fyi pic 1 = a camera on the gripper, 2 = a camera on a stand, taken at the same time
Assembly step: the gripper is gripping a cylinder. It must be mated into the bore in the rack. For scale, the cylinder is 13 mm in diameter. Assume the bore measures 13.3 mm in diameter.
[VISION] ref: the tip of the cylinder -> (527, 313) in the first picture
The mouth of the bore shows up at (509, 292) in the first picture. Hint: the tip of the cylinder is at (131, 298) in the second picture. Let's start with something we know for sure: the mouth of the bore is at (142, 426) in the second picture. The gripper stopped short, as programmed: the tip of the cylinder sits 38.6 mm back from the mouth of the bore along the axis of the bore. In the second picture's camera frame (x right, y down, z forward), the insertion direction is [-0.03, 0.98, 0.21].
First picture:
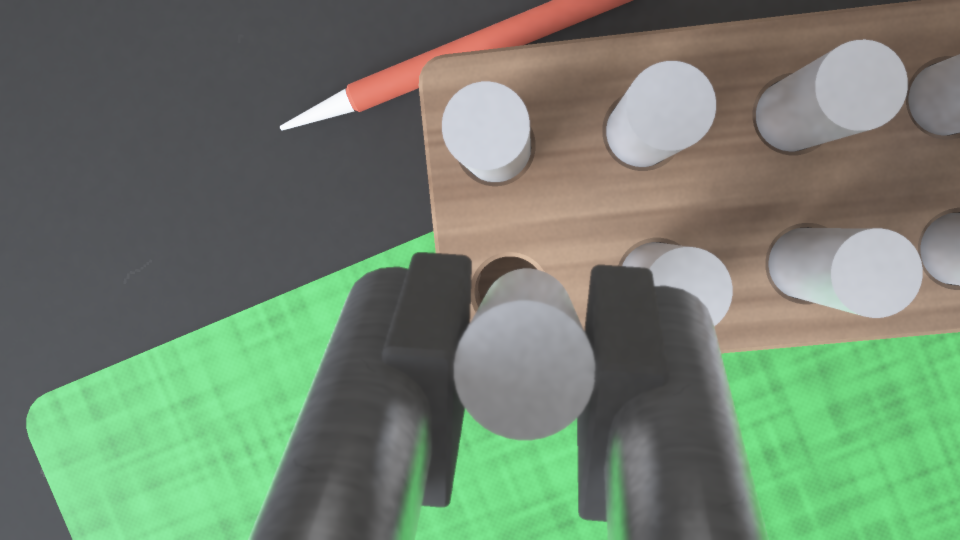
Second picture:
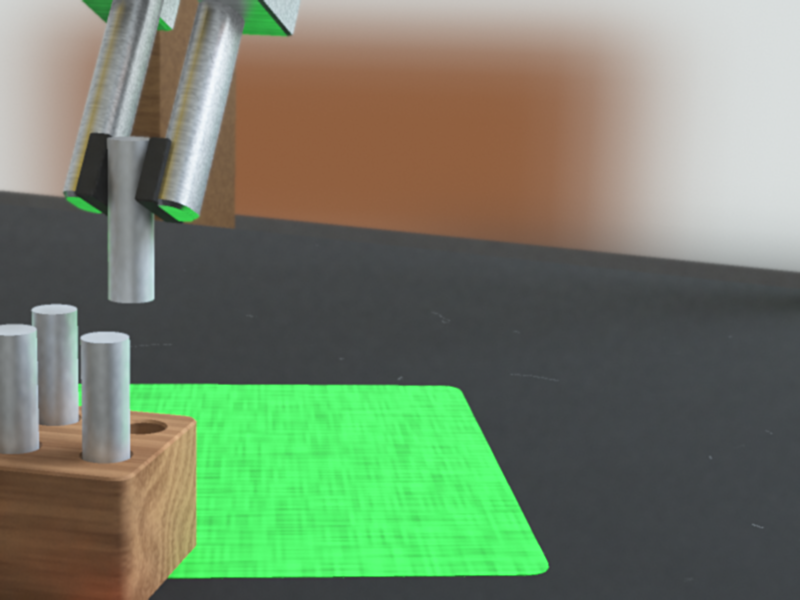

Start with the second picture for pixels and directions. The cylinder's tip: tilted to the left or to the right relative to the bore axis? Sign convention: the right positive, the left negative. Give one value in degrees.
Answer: 0
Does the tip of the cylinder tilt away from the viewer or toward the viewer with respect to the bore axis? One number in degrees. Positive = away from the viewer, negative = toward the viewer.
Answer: -1
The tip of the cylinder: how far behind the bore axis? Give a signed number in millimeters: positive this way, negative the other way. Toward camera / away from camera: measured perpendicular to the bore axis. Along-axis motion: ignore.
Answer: +2
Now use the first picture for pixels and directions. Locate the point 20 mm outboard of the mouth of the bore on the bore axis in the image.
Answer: (506, 300)
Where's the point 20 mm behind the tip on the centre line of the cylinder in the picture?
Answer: (526, 332)
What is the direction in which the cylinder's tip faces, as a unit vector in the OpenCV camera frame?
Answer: [0.06, -0.06, 1.00]
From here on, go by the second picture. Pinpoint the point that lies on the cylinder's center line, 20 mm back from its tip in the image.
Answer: (131, 230)
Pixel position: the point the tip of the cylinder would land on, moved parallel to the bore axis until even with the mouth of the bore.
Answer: (132, 425)
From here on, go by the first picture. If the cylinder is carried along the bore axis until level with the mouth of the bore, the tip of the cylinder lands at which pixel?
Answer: (528, 293)
